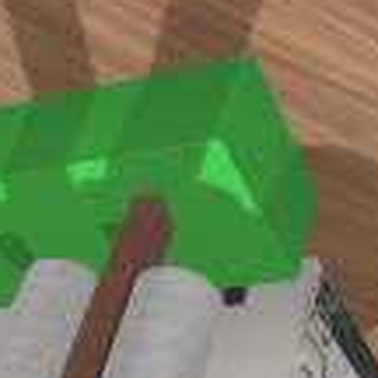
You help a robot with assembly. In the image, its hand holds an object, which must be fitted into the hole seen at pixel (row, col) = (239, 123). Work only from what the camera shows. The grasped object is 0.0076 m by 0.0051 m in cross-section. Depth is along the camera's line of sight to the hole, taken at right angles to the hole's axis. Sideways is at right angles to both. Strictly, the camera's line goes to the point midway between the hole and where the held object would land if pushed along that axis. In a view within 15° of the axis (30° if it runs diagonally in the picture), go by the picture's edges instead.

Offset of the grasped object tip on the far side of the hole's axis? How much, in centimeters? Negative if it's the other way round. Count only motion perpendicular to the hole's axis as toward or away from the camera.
-1.87
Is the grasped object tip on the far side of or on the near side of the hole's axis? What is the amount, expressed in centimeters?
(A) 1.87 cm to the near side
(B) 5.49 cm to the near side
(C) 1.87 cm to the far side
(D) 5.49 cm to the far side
A
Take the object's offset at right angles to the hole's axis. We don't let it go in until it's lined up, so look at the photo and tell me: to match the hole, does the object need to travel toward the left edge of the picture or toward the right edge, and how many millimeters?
Toward the left edge, 3.2 mm
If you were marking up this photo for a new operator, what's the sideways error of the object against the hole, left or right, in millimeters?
Right, 3.2 mm
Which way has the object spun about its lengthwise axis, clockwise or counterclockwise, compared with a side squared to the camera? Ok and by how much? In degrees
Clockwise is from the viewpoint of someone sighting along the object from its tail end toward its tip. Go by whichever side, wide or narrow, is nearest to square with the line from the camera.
Can't tell exactly from this view: probably between 14° counterclockwise and 47° counterclockwise. I'd look again from closer, or from another side.
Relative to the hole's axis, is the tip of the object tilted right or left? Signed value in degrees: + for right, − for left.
0
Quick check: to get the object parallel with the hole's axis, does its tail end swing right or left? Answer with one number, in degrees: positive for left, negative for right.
0
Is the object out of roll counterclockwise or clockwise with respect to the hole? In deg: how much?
Hard to tell from this view: somewhere between 35° clockwise and 3° clockwise. I'd look again from closer, or from another side.
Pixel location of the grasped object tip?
(155, 211)
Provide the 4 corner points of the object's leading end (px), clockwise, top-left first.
(134, 193), (163, 194), (174, 228), (147, 227)
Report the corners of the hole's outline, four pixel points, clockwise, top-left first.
(99, 224), (125, 220), (147, 253), (121, 256)
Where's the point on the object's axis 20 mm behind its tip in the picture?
(118, 305)
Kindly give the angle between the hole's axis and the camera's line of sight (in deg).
52
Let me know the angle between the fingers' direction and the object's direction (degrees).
0
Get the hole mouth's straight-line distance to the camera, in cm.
16.9 cm
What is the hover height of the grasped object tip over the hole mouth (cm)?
0.67
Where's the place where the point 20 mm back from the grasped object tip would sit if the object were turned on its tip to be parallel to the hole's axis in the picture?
(118, 305)
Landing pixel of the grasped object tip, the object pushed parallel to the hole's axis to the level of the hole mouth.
(166, 183)
